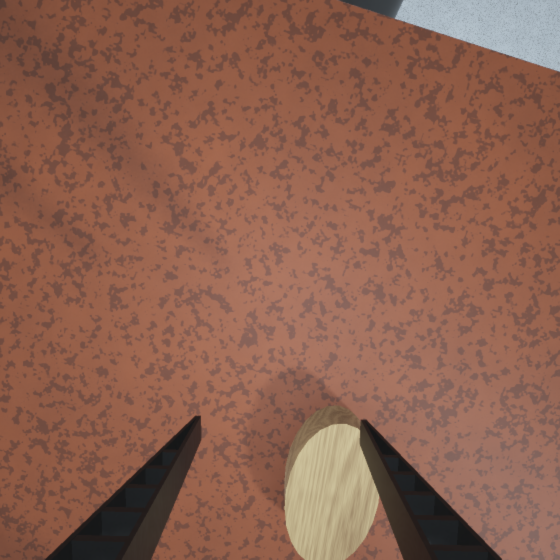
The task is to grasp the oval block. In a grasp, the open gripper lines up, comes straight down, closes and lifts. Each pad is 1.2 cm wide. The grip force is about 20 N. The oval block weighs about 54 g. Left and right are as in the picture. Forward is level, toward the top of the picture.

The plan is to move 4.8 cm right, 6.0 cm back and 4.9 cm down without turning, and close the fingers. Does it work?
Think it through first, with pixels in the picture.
Open fingertips: (299, 471) and (413, 474)
Their height above the table: 1.2 cm
Way in: a finger hits the oval block at (296, 473).
Answer: No

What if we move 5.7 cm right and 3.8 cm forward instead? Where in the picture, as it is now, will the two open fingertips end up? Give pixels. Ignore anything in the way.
(325, 348) and (489, 351)

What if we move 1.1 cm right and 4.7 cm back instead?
(226, 523) and (380, 527)

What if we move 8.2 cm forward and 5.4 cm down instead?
(222, 250) and (340, 252)

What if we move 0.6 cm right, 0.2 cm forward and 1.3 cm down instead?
(220, 409) and (364, 412)
